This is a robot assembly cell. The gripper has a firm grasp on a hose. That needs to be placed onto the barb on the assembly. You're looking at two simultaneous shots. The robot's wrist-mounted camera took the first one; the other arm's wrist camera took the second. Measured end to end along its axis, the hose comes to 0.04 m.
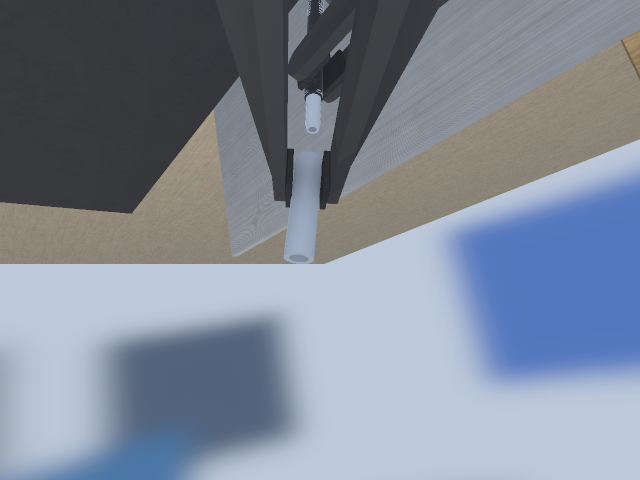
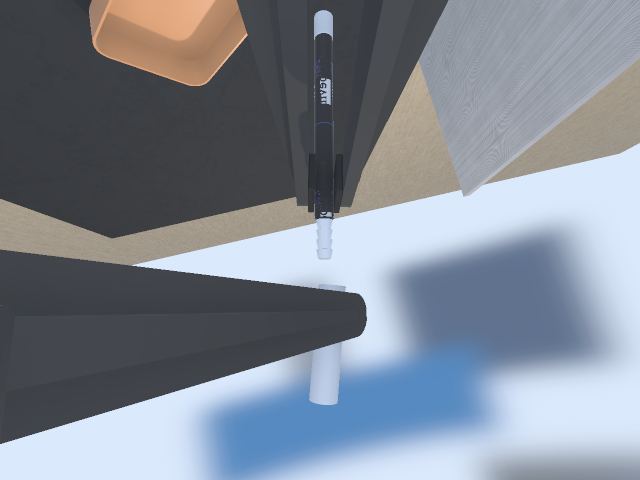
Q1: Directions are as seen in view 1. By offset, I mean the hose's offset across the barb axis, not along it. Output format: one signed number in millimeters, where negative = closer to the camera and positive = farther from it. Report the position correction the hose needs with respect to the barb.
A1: -5.5
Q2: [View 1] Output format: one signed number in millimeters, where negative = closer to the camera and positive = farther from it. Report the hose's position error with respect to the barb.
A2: 5.5
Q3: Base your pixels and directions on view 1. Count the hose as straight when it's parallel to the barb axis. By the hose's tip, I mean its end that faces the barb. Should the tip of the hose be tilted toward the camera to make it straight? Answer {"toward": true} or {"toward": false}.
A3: {"toward": true}
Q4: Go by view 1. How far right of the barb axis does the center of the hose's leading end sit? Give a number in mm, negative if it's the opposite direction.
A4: -0.9
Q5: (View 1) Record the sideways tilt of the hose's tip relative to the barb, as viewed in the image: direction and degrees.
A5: Right, 4°
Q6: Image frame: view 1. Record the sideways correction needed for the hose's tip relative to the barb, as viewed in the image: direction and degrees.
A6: Left, 4°
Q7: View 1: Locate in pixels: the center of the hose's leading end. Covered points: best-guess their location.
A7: (309, 159)
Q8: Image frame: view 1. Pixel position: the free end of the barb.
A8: (312, 129)
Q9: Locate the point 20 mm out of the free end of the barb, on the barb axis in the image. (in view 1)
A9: (311, 176)
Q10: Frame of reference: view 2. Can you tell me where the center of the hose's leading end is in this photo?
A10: (332, 285)
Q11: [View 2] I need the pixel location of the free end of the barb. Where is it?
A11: (324, 258)
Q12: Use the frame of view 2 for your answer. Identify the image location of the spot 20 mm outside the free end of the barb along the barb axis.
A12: (324, 316)
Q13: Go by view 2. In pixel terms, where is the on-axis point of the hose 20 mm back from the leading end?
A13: (327, 342)
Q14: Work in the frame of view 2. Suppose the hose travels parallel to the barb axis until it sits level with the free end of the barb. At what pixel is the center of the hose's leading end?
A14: (332, 260)
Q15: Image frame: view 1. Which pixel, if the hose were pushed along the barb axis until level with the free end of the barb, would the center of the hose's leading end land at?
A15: (309, 139)
